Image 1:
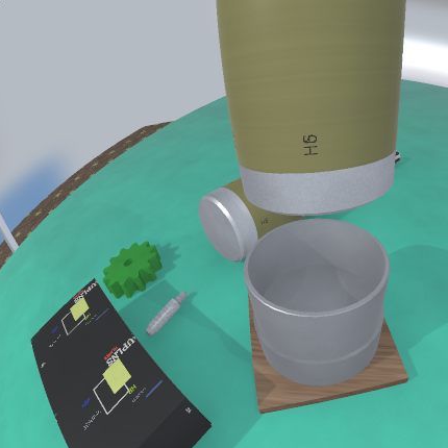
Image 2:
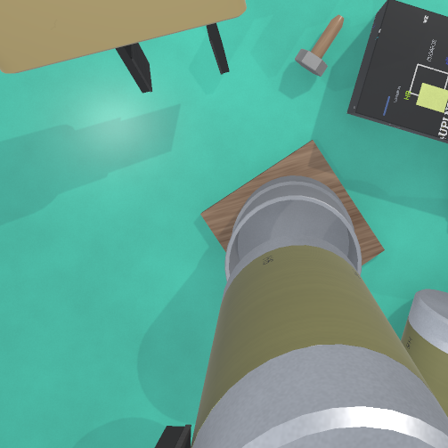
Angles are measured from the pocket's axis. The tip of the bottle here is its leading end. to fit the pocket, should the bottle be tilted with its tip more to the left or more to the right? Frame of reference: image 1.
left
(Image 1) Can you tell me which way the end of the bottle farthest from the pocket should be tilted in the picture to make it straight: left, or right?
Right
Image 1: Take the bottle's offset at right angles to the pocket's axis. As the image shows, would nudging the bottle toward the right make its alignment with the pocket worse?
Yes
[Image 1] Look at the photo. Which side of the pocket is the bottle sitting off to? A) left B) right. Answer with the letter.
B
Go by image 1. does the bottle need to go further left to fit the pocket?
yes
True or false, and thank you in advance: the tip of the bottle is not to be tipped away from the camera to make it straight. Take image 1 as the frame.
False
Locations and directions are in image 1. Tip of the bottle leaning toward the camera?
Yes
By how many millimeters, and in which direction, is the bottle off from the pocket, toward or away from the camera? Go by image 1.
2.9 mm away from the camera
